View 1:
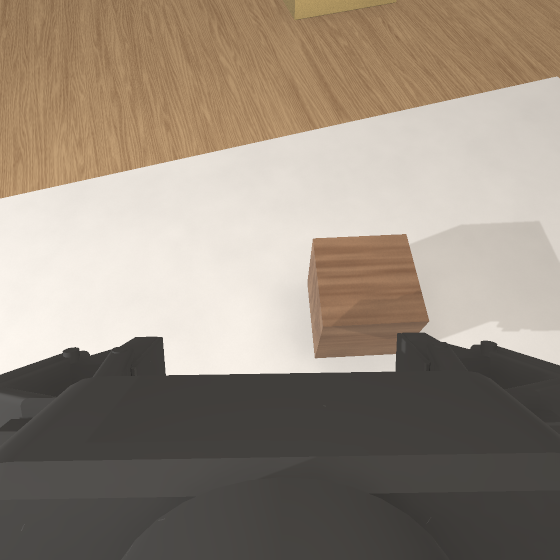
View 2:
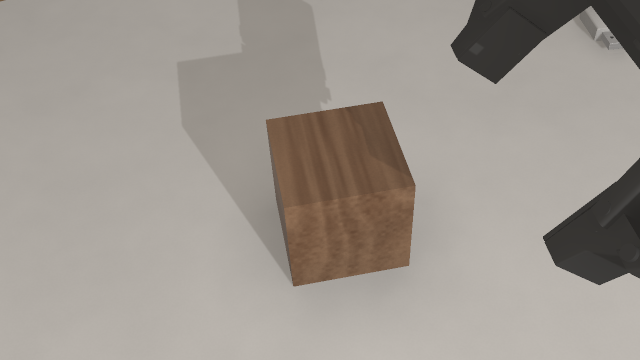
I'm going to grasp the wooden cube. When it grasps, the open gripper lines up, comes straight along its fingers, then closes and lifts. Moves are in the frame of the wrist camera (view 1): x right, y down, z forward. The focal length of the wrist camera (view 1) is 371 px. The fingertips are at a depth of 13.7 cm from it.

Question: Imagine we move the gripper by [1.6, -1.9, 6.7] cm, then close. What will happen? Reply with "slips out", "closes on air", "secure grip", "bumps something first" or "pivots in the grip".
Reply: bumps something first

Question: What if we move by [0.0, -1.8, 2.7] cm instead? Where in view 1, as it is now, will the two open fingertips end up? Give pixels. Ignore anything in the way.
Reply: [184, 309] and [376, 306]

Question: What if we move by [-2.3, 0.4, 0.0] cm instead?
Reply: [104, 375] and [334, 371]

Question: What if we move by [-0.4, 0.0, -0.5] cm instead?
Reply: [149, 367] and [388, 363]

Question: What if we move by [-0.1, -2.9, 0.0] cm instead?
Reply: [161, 284] and [391, 281]

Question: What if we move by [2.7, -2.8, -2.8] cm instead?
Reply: [228, 290] and [518, 286]

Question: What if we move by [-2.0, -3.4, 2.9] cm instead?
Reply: [140, 273] and [330, 270]

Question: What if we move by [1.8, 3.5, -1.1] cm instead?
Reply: [206, 474] and [457, 469]

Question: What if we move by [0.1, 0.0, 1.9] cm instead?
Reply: [180, 354] and [382, 351]
